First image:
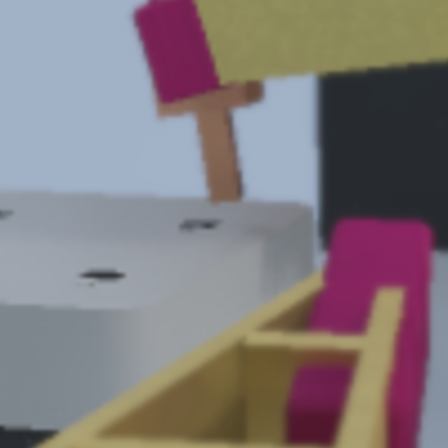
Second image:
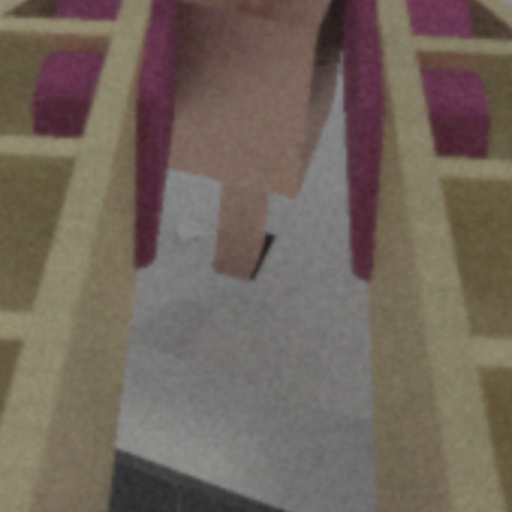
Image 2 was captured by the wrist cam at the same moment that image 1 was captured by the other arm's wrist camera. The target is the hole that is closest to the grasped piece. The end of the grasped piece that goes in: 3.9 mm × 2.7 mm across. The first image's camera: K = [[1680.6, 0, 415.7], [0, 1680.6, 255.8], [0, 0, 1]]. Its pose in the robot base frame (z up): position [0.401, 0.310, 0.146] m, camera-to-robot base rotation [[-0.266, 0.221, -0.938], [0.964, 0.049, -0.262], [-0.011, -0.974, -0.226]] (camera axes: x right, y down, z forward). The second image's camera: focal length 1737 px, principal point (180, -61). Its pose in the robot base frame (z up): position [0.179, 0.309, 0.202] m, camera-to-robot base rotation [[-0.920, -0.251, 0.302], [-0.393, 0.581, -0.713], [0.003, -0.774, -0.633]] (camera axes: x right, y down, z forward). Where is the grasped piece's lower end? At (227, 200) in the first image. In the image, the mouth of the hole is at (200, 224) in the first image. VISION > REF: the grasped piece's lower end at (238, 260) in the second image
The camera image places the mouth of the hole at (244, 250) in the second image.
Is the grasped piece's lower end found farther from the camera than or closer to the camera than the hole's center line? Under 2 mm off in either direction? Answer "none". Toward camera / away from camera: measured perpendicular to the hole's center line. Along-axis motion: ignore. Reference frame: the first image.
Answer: none
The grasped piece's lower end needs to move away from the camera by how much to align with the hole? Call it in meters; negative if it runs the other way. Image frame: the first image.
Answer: +0.0005
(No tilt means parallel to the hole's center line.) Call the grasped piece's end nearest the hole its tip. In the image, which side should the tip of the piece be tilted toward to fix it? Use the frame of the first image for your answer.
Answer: Left
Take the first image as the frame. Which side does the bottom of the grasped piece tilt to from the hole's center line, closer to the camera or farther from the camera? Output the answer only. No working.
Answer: closer
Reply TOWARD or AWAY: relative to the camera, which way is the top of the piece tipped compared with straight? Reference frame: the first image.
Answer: AWAY
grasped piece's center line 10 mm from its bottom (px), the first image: (214, 122)
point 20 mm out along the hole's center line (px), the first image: (194, 66)
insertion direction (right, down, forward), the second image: [0.00, 0.77, 0.63]
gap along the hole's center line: 0.0030 m
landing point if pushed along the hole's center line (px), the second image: (237, 287)
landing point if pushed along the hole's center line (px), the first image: (228, 224)
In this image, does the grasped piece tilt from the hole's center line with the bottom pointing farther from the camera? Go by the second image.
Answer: no
